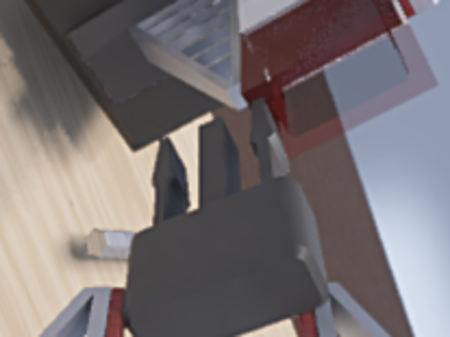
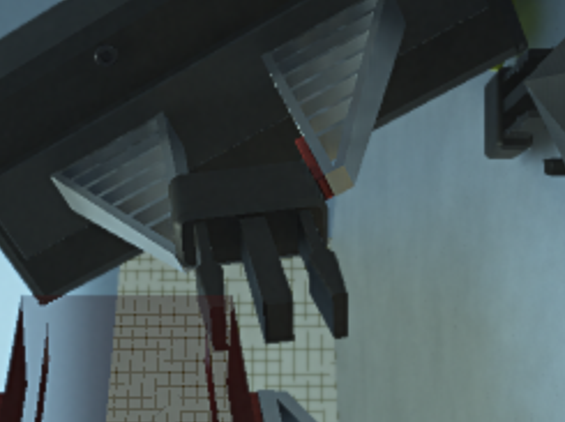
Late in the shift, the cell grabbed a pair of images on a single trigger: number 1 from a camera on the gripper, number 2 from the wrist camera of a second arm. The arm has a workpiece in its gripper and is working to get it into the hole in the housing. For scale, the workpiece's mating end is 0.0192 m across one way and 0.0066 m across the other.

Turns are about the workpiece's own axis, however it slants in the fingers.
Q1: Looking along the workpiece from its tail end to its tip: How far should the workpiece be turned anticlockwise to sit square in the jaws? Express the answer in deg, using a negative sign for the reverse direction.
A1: -24
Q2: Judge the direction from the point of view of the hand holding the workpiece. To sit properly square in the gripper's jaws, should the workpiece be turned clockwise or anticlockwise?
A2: Clockwise
